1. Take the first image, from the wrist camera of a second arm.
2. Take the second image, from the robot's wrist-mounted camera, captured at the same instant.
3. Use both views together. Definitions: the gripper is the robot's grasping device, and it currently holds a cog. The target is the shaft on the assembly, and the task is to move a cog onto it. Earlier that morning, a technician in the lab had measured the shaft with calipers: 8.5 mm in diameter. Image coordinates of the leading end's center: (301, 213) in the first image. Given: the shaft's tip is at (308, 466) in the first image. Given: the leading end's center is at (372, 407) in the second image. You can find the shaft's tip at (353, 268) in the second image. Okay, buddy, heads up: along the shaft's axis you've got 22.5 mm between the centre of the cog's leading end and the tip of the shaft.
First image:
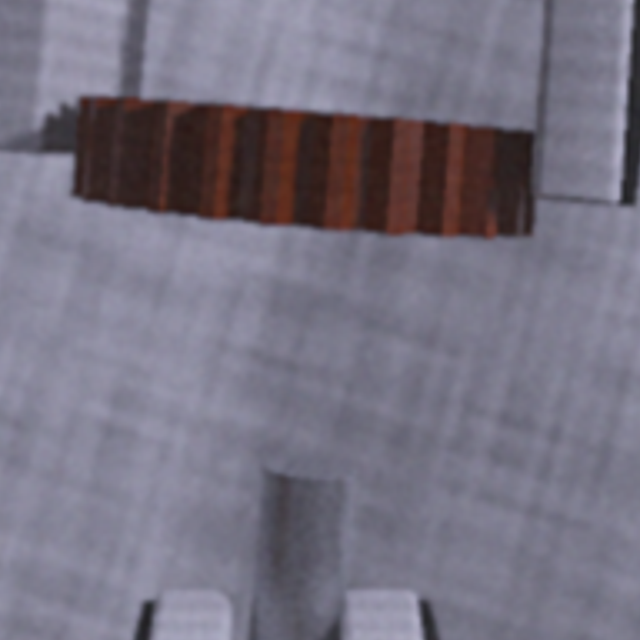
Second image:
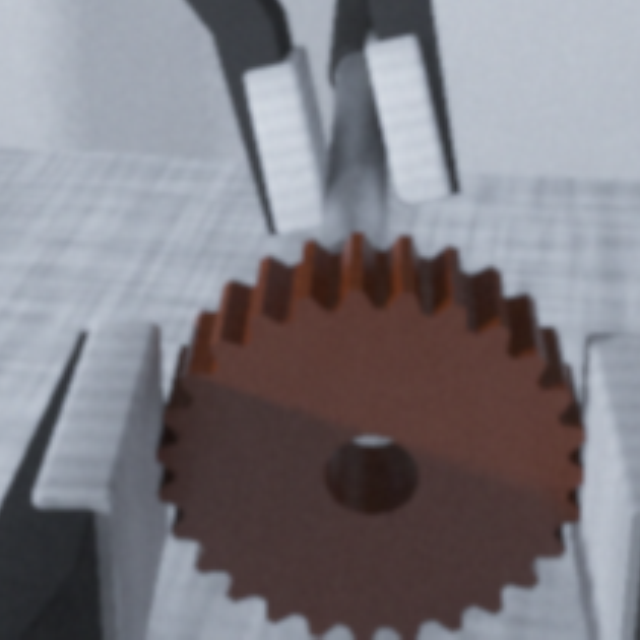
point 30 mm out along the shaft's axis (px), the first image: (335, 133)
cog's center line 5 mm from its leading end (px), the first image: (306, 158)
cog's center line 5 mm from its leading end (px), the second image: (372, 444)
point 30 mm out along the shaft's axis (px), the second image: (345, 458)
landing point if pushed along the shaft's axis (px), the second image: (375, 272)
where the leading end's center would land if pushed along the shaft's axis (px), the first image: (282, 461)

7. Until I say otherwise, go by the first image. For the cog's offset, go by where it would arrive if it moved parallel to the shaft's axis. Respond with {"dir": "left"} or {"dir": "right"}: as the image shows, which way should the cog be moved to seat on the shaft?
{"dir": "right"}

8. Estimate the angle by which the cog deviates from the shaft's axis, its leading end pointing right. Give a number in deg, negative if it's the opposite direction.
0.0

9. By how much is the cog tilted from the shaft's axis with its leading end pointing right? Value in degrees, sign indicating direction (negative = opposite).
0.0
